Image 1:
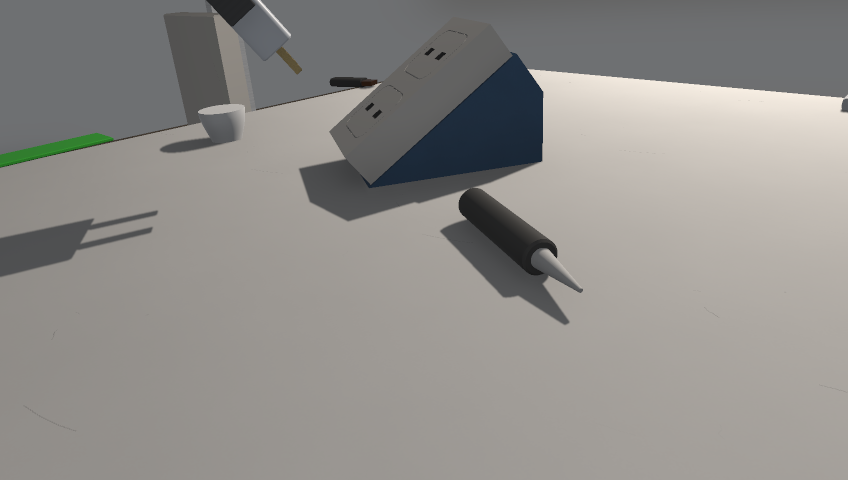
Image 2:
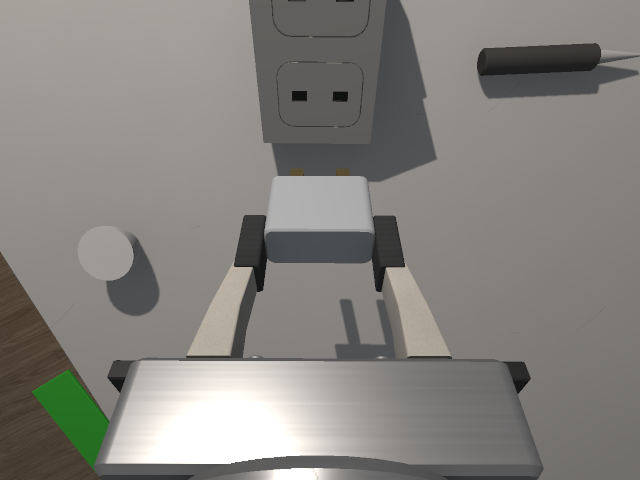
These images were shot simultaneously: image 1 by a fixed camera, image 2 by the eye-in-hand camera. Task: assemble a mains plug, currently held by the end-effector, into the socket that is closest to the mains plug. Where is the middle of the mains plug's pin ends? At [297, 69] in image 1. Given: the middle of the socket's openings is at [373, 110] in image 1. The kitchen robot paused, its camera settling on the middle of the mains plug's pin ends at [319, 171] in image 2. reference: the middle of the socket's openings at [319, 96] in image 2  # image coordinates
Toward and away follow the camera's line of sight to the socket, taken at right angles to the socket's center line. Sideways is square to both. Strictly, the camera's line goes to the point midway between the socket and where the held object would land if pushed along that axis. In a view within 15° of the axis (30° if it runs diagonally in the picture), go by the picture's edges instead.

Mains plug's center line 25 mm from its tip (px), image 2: [319, 204]
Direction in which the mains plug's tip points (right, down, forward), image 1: [0.61, 0.64, 0.46]
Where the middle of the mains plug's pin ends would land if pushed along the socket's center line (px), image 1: [352, 129]
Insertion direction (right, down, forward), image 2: [0.00, -0.71, 0.70]
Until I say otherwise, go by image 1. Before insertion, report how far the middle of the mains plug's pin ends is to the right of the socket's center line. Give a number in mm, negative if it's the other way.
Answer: -16.2
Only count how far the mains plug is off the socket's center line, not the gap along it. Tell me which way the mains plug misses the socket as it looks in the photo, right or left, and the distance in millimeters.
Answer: Left, 16.2 millimeters
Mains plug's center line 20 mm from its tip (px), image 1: [271, 40]
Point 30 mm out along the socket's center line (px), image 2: [319, 124]
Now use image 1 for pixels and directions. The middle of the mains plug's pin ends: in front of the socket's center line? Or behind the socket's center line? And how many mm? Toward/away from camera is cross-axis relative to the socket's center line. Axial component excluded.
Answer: 0.2 mm in front
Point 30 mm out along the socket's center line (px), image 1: [338, 70]
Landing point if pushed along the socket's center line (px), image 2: [320, 123]
